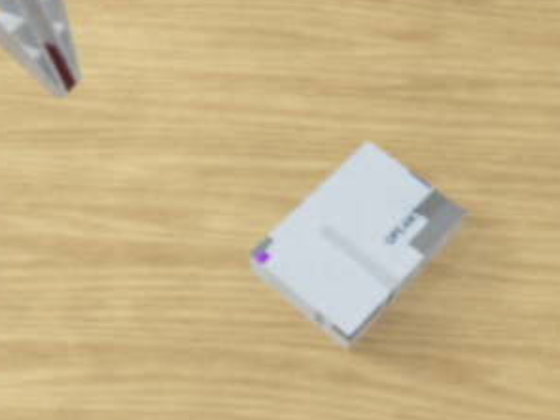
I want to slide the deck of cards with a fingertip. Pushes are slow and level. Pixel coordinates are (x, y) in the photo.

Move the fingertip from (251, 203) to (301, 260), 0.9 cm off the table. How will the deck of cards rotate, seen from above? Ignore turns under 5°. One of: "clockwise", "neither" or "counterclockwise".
counterclockwise
